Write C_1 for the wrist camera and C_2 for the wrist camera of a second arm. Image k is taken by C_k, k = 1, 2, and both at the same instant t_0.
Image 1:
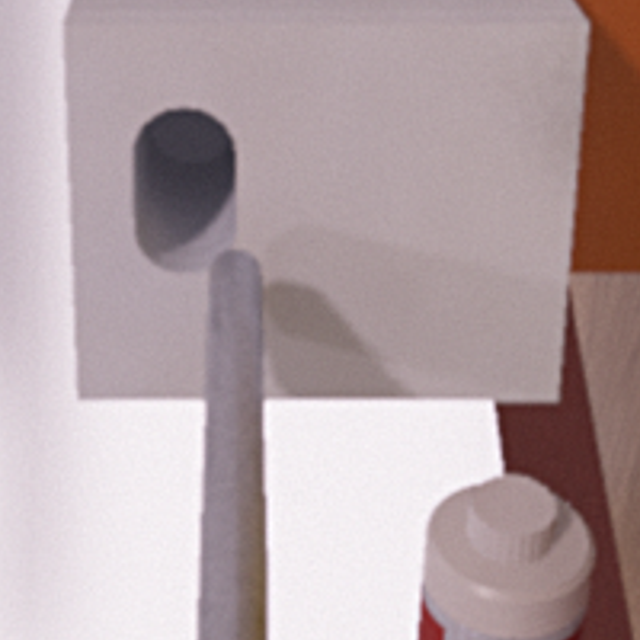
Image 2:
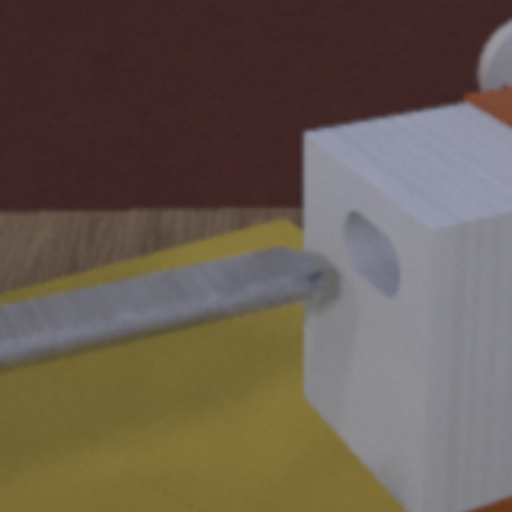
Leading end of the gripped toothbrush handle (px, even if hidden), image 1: [233, 292]
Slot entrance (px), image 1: [184, 192]
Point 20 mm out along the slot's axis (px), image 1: [179, 267]
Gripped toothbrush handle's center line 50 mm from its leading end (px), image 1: [231, 559]
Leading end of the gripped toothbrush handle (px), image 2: [312, 268]
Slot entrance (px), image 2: [371, 253]
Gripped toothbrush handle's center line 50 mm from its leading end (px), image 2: [47, 328]
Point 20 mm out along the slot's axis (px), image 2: [271, 277]
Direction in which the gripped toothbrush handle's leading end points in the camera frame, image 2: [0.87, -0.13, 0.48]
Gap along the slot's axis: 7.1 mm
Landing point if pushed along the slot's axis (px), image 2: [346, 260]
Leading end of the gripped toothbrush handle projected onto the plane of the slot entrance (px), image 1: [233, 264]
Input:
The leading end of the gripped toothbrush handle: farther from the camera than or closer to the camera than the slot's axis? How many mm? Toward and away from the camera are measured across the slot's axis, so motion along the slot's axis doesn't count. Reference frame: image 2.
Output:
Farther, 11.1 mm
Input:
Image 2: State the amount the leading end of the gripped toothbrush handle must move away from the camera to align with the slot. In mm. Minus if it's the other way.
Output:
-11.1
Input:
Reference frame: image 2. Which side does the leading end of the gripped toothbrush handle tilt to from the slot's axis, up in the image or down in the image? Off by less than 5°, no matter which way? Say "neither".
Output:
neither
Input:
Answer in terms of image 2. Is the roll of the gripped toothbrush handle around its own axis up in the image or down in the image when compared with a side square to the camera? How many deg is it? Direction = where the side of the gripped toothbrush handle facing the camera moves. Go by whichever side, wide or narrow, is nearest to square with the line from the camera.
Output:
Down, 33°
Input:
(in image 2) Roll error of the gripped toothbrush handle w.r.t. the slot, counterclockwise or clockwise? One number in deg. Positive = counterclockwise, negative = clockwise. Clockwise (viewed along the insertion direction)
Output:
-3
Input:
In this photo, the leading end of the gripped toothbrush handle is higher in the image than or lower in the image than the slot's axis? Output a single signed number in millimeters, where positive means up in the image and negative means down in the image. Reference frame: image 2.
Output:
-0.2
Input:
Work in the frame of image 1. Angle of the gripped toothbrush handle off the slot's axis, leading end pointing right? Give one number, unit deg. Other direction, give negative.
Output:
0
